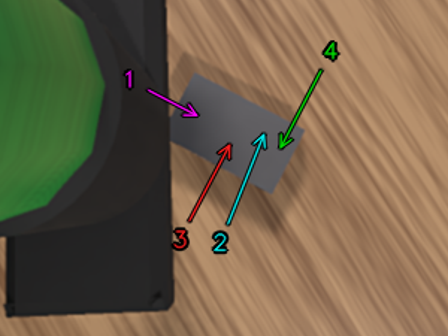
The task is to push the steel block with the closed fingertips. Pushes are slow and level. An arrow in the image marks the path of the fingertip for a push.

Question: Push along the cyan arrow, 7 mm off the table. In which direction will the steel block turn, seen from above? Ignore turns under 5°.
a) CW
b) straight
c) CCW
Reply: c
